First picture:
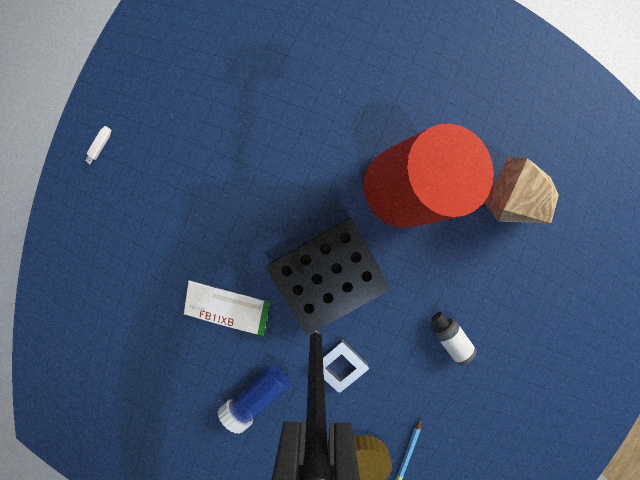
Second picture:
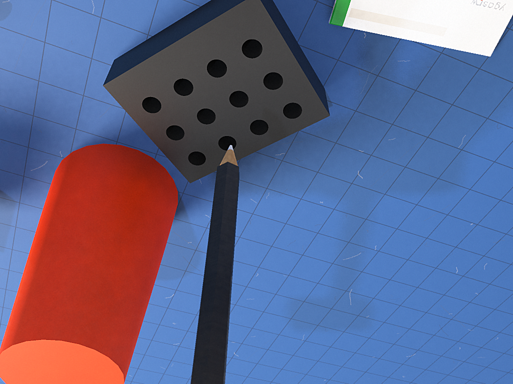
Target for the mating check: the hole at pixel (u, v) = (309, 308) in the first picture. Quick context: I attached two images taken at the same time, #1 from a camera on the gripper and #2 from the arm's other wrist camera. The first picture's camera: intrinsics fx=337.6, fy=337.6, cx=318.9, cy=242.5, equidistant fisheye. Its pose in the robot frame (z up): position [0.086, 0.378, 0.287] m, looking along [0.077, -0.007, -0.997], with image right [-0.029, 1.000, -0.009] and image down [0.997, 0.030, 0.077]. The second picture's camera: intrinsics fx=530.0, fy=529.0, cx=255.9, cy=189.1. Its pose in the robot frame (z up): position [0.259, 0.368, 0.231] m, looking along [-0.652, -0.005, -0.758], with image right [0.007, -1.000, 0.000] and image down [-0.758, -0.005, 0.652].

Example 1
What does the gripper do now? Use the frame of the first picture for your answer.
Shift the gripped piece 6.3 mm left and 4.2 mm away from the camera. Then slide it straight in.
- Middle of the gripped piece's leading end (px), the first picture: (315, 330)
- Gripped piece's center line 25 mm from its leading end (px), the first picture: (315, 345)
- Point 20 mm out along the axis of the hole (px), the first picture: (307, 315)
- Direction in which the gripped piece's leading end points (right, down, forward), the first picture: [-0.01, -0.08, 1.00]
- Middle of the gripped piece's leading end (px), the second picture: (230, 146)
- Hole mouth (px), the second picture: (252, 48)
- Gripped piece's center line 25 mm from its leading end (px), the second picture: (226, 195)
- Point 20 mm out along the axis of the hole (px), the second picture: (251, 71)
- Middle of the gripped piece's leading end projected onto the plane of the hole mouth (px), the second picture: (236, 56)
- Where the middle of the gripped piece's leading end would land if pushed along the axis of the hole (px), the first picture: (317, 304)
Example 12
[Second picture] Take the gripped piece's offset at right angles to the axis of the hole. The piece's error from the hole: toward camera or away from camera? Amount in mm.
Away from camera, 4.0 mm.
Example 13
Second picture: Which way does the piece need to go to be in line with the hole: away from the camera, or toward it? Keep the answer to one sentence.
It needs to go toward the camera.
